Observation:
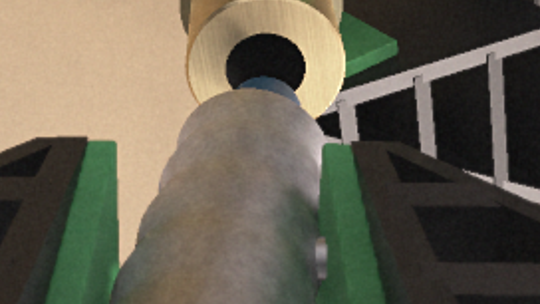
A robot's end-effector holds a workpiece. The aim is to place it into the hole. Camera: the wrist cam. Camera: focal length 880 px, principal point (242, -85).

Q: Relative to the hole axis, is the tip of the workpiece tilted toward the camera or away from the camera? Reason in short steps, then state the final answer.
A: If it were straight, the workpiece would be seen about 33° from end-on
It's seen about 26° from end-on
Its rear end leans 33 - 26 = 7° toward the camera, so its tip points away from the camera
So: away
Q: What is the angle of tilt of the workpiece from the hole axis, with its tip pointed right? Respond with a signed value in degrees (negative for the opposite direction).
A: 8
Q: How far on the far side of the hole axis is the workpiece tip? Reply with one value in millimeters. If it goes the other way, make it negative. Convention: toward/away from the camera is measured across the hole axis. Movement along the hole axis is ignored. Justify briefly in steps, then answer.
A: Tip at (266, 104), hole at (265, 68)
Gap along the axis ≈ 2.9 mm
Pushed straight in, it lands at (265, 90)
Its miss has a component of 21.8 px away from the camera
Scale that way ≈ 7.57 px/mm
Offset = 21.8 / 7.57 = 2.9 mm
So: 2.9
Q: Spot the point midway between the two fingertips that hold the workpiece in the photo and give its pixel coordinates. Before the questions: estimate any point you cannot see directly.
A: (218, 215)
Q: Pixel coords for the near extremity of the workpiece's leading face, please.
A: (265, 77)
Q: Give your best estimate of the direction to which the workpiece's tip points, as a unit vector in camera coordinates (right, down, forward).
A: [0.14, -0.23, 0.96]
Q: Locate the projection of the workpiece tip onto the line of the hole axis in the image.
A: (266, 82)
